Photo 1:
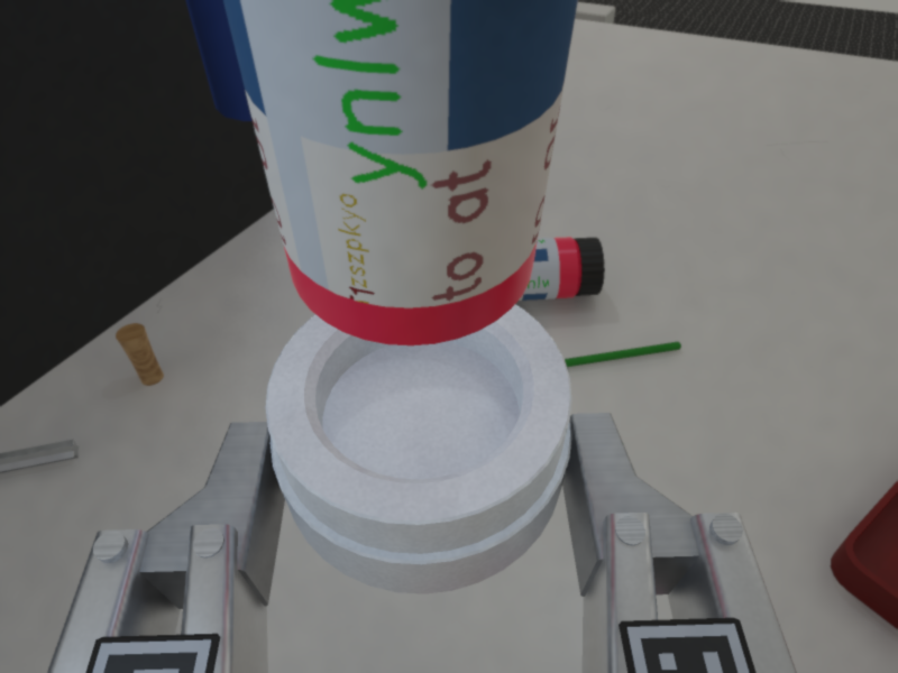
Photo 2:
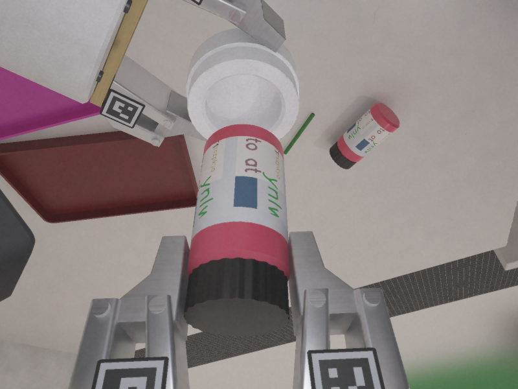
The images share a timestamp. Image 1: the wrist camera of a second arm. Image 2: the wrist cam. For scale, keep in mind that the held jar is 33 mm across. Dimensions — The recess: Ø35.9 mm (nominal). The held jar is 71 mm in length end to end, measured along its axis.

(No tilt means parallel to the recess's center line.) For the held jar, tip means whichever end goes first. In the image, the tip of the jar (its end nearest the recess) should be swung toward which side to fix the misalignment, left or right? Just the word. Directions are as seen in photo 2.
left
